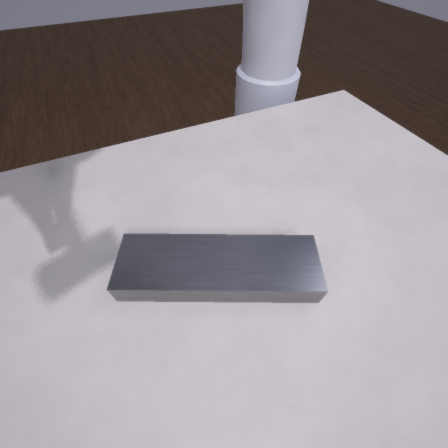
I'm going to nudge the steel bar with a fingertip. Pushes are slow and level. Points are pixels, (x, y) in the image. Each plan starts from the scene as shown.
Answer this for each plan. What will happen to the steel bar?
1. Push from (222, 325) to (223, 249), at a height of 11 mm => It slides, and turns counterclockwise by about 30° (seen from above).
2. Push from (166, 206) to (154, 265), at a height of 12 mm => It slides, and turns counterclockwise by about 20° (seen from above).
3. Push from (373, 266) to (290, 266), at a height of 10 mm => It slides along with almost no turn.
